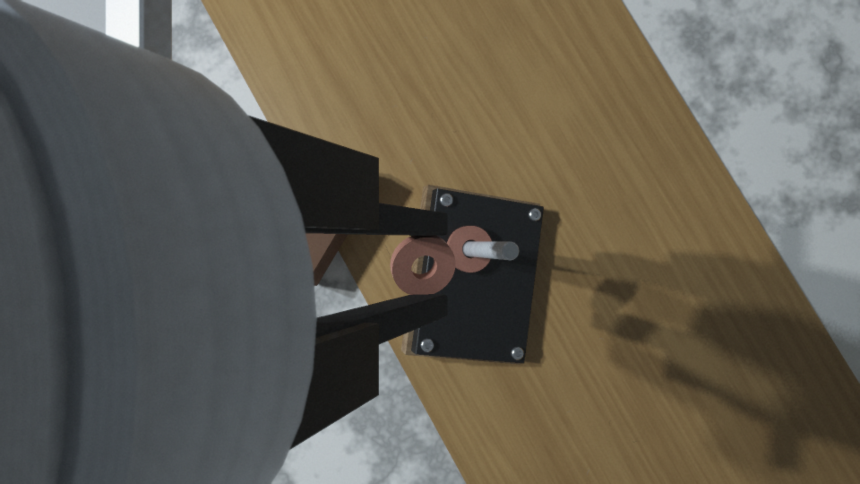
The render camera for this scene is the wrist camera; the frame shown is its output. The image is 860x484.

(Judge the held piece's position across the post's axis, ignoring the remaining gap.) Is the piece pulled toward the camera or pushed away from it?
pulled
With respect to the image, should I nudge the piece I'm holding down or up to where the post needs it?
up
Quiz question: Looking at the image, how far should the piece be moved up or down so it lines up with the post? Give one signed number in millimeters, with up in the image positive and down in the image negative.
+8 mm
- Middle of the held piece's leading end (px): x=421, y=262
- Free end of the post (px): x=510, y=250
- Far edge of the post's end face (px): x=518, y=251
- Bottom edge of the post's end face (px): x=510, y=258
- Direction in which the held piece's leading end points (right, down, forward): [-0.24, -0.37, 0.90]
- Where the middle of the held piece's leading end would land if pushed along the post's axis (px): x=414, y=261
